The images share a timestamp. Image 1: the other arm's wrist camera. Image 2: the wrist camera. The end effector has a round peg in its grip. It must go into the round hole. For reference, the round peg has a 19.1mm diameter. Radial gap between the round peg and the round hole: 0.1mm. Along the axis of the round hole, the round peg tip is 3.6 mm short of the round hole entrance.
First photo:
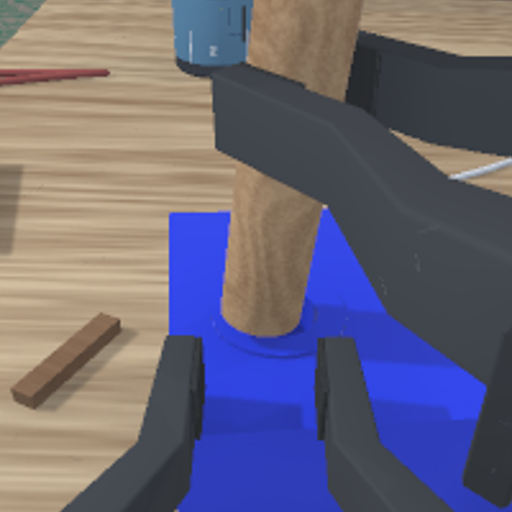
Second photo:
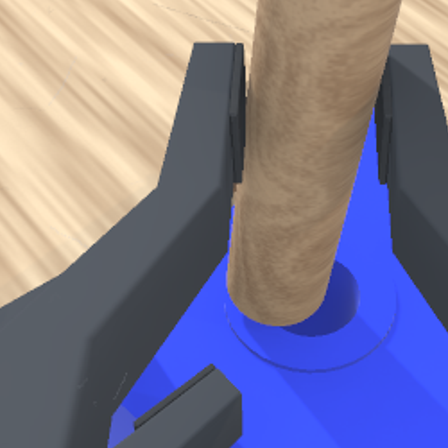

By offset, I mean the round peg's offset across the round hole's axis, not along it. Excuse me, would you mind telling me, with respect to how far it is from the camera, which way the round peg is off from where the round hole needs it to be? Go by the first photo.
Too near the camera
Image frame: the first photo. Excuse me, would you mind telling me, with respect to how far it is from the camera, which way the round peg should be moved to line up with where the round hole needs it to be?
Farther from the camera
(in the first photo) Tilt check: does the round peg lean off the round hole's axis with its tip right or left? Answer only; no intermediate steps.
left
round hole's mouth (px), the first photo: [279, 312]
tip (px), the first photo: [260, 311]
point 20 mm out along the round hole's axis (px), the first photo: [281, 241]
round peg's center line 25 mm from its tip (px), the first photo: [275, 218]
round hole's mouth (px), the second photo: [310, 293]
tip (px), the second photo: [276, 281]
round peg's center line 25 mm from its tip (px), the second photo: [291, 203]
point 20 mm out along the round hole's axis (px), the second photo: [316, 227]
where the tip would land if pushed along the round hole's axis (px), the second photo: [276, 292]
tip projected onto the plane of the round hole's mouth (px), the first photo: [260, 323]
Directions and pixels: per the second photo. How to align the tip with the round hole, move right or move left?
right
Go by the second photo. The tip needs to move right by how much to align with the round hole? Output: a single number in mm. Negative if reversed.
6.6
